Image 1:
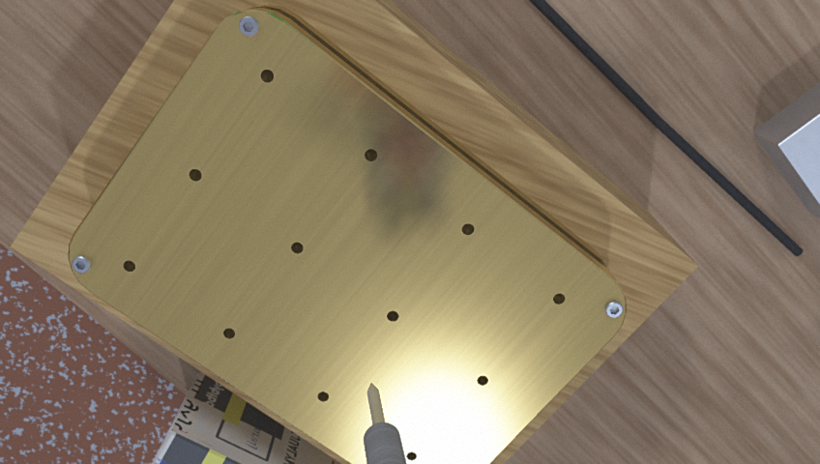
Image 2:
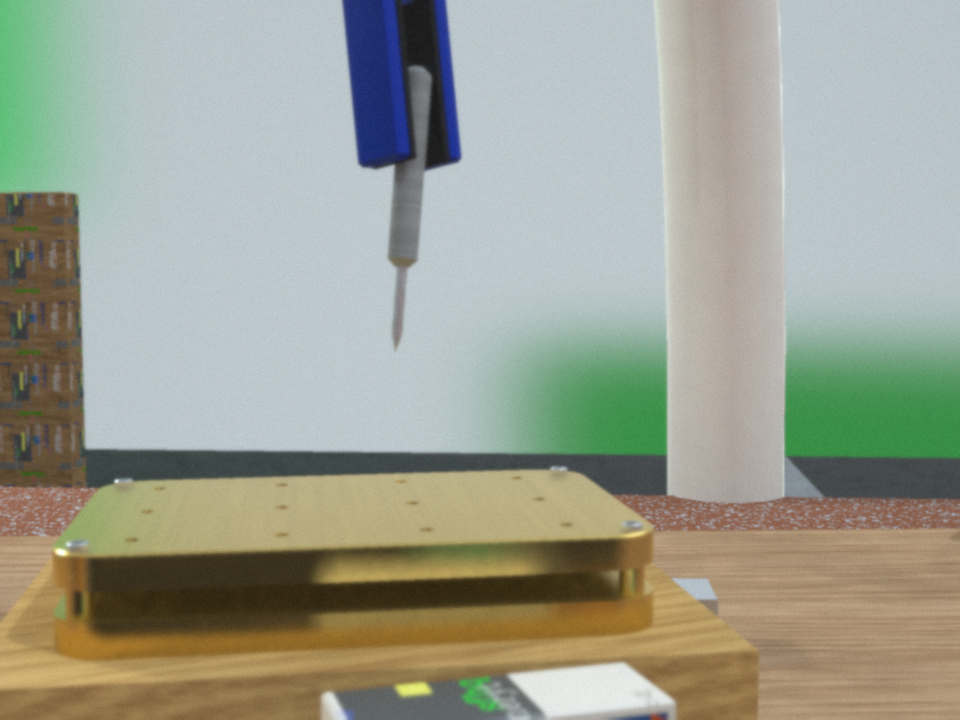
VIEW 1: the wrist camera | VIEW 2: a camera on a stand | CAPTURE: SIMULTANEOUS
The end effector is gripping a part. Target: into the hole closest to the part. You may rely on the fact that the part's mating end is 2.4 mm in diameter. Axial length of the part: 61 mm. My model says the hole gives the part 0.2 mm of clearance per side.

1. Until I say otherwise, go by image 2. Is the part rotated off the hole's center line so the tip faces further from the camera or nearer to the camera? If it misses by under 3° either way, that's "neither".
Nearer

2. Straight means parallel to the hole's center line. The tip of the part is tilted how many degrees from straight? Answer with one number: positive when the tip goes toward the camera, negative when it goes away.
+6.7°

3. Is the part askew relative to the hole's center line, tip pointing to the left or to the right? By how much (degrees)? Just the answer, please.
4.8° left

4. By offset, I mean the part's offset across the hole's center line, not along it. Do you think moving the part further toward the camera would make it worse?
Yes
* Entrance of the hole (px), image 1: (392, 316)
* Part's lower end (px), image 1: (371, 383)
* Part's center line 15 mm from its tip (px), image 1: (379, 424)
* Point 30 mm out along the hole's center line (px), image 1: (389, 380)
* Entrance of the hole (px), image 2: (412, 503)
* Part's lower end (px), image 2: (395, 350)
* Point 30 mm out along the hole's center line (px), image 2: (411, 364)
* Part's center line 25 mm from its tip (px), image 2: (404, 234)
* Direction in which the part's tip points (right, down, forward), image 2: [-0.07, 1.00, -0.04]
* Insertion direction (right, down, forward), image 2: [0.00, 1.00, 0.08]
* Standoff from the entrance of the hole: 33 mm
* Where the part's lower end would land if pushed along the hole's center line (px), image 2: (396, 504)
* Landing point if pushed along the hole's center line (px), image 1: (377, 311)
